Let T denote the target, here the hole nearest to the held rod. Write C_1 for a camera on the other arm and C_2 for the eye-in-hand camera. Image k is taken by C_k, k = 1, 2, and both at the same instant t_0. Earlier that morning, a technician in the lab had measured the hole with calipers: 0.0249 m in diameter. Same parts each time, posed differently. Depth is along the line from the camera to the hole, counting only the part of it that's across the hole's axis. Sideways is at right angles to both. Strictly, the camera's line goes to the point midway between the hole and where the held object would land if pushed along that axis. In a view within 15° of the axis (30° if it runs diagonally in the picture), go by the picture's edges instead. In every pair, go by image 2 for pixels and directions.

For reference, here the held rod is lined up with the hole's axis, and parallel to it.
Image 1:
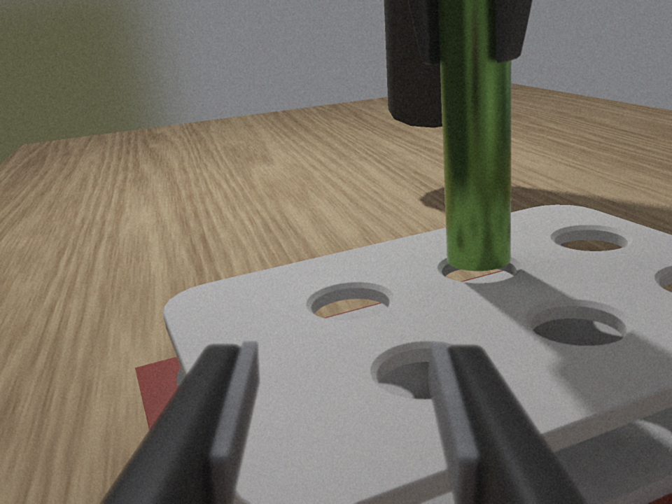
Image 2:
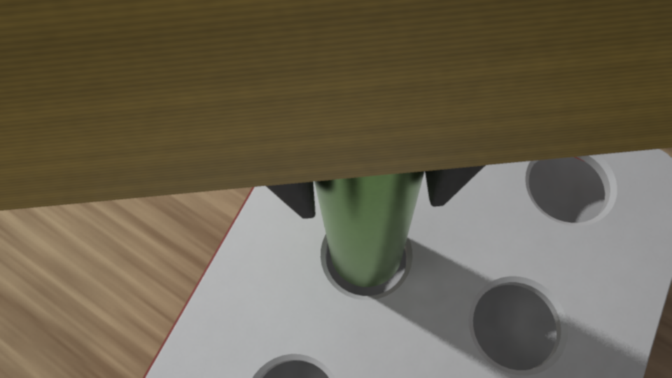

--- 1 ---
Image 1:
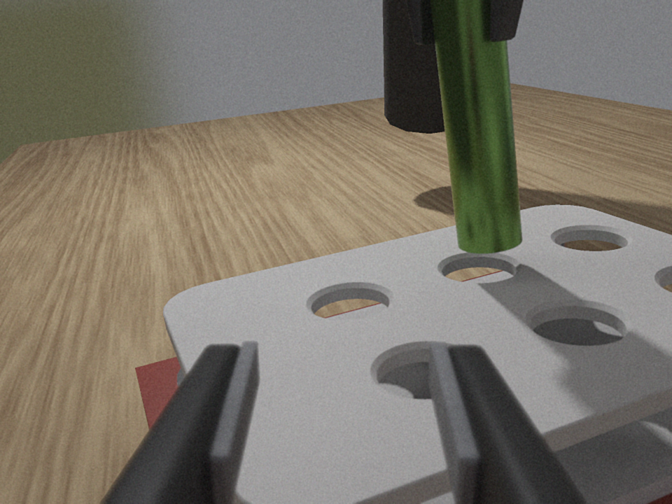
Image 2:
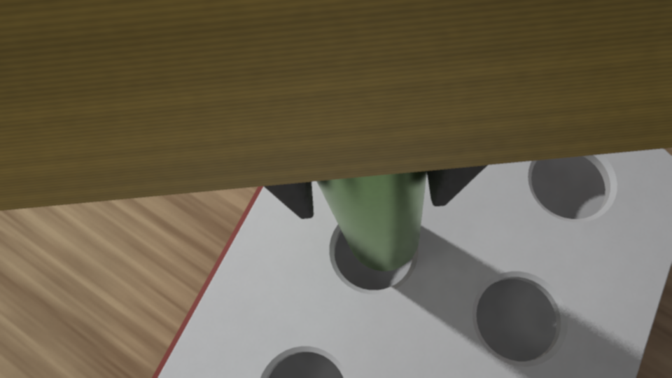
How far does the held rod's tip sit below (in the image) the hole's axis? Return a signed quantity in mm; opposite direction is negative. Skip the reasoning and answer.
-2.3
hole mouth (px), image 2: (373, 249)
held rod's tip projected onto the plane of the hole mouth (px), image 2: (382, 242)

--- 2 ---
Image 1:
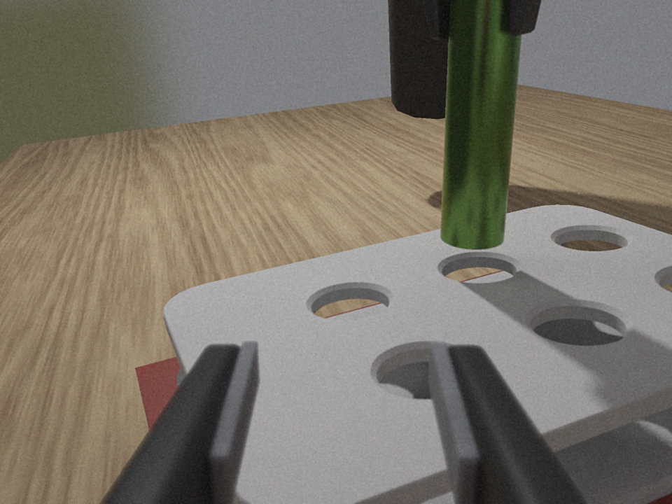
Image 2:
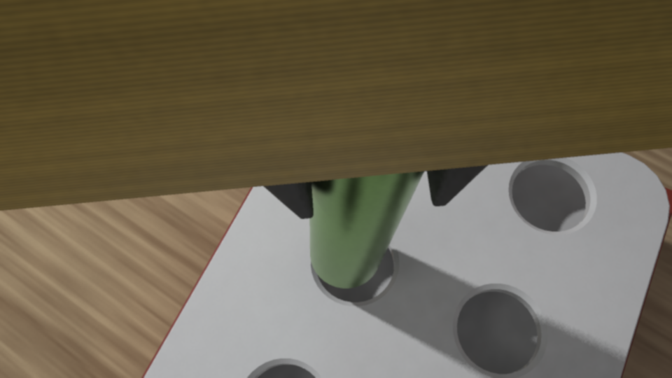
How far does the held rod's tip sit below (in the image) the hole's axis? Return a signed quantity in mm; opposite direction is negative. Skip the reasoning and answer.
-0.3
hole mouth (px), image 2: (354, 261)
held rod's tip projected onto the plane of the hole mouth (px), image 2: (346, 260)

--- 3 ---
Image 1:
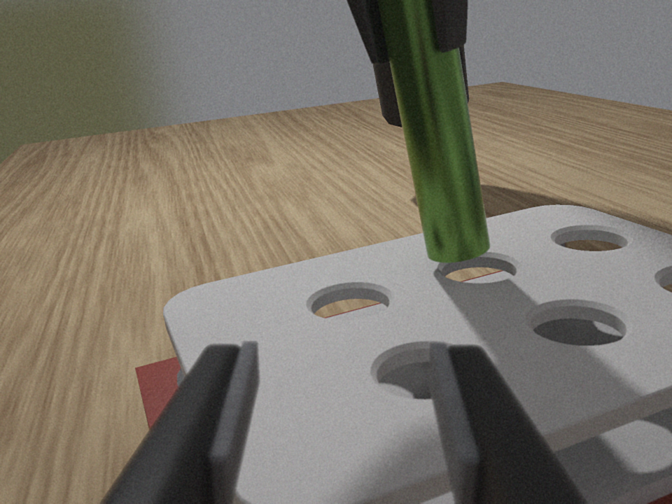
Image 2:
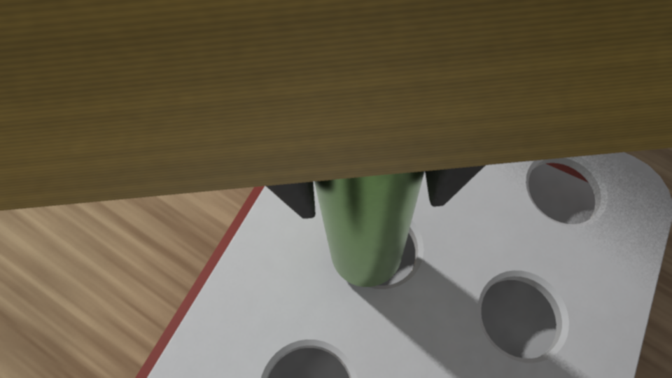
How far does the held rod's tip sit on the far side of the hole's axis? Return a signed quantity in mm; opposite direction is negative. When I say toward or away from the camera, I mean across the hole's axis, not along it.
-5.9
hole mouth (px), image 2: (379, 245)
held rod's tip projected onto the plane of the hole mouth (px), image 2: (363, 258)

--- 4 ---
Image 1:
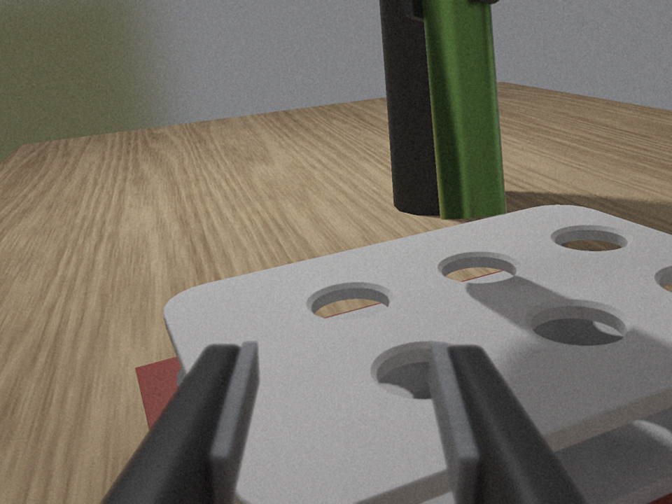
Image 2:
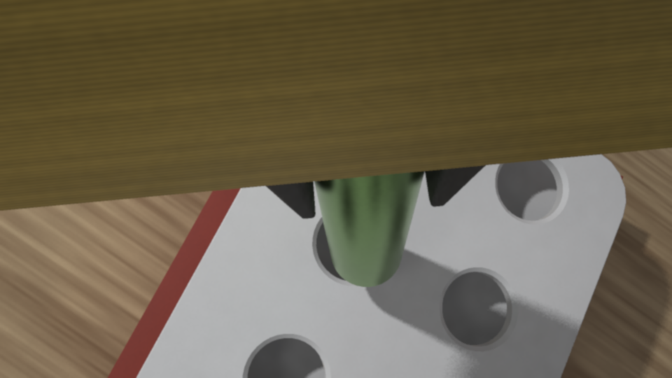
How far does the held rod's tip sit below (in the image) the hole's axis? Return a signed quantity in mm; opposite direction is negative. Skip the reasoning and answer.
3.5
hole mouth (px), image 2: (353, 243)
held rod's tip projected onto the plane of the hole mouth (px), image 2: (355, 254)
